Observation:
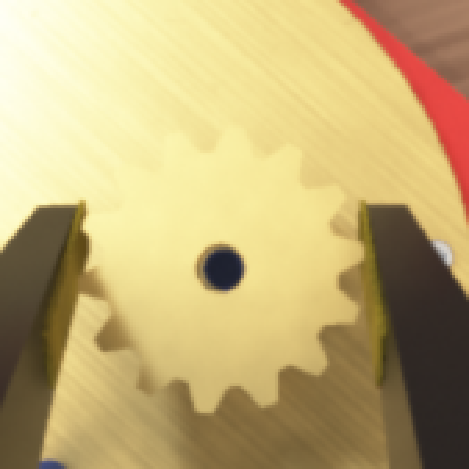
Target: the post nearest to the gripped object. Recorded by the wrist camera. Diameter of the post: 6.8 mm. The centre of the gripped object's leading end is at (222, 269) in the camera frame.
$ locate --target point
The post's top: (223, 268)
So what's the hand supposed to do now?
It's lined up and straight, so push it straight on.
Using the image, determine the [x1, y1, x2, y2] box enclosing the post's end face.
[208, 252, 239, 284]
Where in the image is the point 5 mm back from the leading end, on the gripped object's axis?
(221, 268)
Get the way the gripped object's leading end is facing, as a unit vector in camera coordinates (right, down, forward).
[-0.01, 0.09, 1.00]
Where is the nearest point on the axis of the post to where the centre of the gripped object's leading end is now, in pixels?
(222, 267)
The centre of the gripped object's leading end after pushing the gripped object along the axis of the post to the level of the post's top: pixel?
(223, 270)
